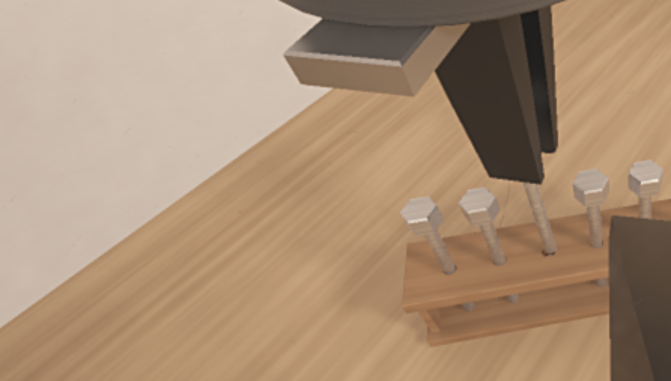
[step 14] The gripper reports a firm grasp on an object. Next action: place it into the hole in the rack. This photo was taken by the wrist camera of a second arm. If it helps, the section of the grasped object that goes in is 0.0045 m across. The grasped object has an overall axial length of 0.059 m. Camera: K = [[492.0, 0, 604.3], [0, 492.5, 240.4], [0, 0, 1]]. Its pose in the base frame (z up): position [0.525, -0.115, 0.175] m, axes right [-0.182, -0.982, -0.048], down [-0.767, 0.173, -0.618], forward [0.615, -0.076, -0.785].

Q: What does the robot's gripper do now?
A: Swing the object's rear end 3.2 deg right and 4.0 deg toward the camera, pivoting on its tip. Move the object 1 mm left. Then slide it straight in.

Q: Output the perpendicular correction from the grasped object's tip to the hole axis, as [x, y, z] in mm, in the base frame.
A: [0.0, 1.0, 0.0]

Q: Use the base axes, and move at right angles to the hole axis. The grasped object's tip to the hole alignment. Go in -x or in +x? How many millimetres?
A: 0 mm

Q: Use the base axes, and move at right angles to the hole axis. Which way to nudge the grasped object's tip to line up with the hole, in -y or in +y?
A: +y

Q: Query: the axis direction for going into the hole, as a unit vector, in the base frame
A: [0.00, 0.00, -1.00]
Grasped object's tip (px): (550, 248)
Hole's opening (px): (548, 252)
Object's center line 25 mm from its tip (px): (535, 199)
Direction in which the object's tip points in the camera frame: [0.12, 0.66, 0.75]
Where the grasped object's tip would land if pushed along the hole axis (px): (551, 251)
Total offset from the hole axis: 1 mm
